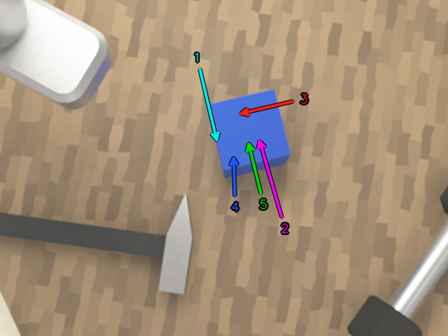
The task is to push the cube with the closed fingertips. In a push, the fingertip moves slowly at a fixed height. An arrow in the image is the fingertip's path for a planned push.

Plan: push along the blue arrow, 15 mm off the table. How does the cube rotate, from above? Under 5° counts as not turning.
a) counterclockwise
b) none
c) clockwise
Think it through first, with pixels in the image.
The push goes from (234, 195) to (233, 158).
In the image, it goes mostly up.
The center of mass is at (248, 136).
The push's line passes left of the center of mass.
Pushing up, left of the center of mass, turns it clockwise.
Answer: c
